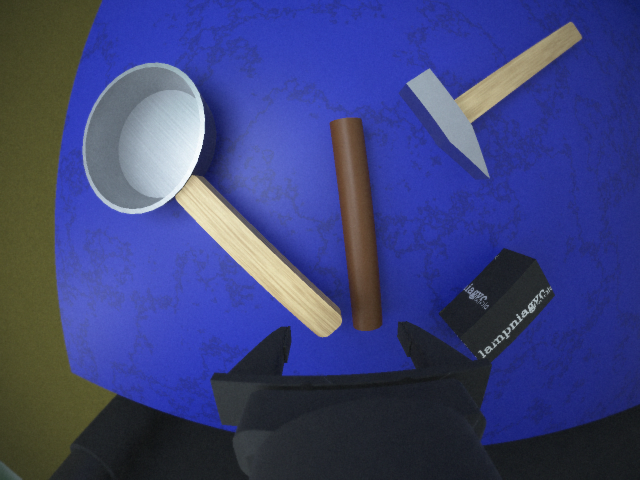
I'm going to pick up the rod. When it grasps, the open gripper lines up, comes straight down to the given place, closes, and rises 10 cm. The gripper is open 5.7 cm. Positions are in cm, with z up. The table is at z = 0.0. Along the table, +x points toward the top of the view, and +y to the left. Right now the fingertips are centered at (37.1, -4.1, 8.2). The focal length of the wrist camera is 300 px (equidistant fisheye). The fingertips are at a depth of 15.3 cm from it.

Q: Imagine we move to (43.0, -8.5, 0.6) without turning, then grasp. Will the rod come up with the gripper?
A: No.

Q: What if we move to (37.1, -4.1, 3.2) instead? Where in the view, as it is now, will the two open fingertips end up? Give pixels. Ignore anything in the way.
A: (298, 300) and (380, 297)

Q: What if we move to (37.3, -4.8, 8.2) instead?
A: (303, 329) and (410, 323)

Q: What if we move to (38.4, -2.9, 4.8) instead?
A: (276, 289) and (367, 286)

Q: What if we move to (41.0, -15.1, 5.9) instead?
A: (472, 251) and (539, 248)
